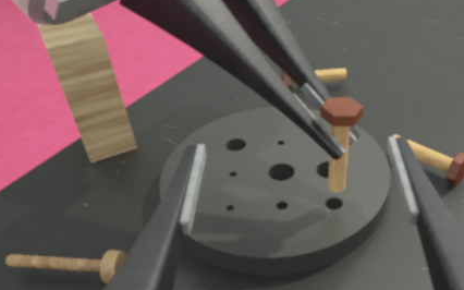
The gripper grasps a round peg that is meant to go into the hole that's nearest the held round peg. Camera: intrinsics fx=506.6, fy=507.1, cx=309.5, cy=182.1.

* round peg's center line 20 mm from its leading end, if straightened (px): (337, 154)
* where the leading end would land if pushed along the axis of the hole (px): (336, 203)
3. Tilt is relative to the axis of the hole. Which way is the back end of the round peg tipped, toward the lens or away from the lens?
Away from the lens
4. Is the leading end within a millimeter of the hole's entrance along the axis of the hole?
no
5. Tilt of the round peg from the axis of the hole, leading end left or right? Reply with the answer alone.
left
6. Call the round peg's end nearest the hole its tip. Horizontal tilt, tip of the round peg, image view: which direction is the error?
Left
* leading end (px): (336, 187)
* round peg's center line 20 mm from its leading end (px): (338, 152)
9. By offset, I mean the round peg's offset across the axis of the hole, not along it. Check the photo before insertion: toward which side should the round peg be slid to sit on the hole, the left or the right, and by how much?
The left, 1 mm
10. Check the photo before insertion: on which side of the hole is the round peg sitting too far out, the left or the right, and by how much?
The right, 1 mm
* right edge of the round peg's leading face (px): (345, 187)
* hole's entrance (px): (333, 203)
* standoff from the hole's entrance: 11 mm
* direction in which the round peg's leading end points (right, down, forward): [-0.02, 0.79, 0.61]
